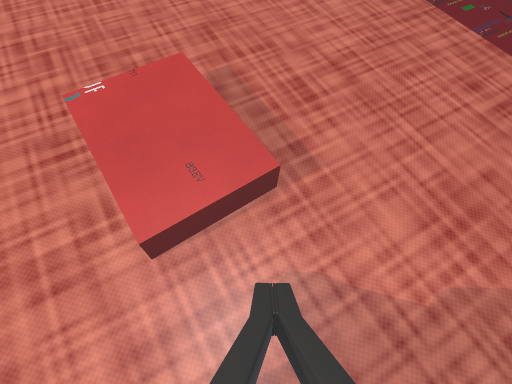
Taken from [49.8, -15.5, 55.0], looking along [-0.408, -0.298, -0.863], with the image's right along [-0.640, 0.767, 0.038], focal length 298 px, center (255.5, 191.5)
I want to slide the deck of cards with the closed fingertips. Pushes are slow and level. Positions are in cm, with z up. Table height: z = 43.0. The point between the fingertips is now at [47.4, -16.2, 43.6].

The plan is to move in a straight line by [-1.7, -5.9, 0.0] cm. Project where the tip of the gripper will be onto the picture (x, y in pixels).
[192, 177]

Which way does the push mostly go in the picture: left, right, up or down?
up

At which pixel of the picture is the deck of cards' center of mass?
[169, 141]

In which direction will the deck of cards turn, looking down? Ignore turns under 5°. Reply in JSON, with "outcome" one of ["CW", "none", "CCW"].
{"outcome": "none"}

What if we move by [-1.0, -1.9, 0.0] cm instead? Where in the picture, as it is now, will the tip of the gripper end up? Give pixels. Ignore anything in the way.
[251, 243]
